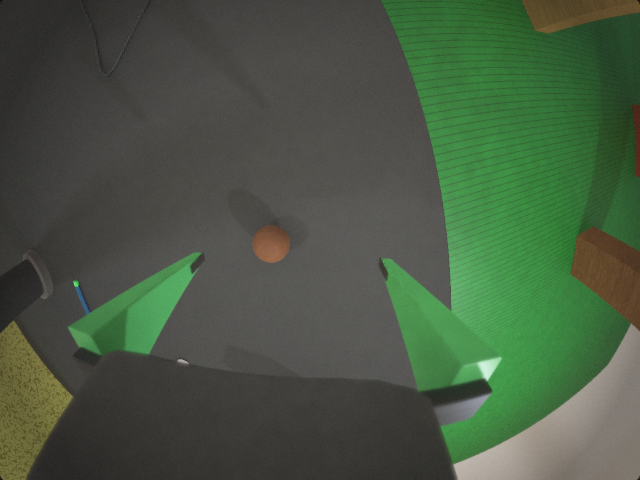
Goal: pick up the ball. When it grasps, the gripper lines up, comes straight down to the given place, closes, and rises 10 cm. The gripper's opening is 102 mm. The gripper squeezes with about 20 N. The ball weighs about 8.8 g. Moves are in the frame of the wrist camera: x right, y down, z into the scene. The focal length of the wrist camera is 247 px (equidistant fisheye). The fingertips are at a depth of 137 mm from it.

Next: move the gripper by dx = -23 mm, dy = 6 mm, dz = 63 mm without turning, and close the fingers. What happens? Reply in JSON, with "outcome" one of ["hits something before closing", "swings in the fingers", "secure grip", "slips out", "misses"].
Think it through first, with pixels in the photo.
Open fingertips: (213, 258) and (332, 262)
Their height above the table: 19 mm
Way in: clear.
The fingers overlap it by 7 mm from their tips.
They meet a corner or a slope.
That's too steep for friction to hold.
Answer: {"outcome": "slips out"}

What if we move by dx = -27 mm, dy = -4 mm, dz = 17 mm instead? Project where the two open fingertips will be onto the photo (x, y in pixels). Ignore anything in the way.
(181, 248) and (329, 253)

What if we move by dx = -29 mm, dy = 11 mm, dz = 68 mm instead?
(210, 262) and (325, 267)
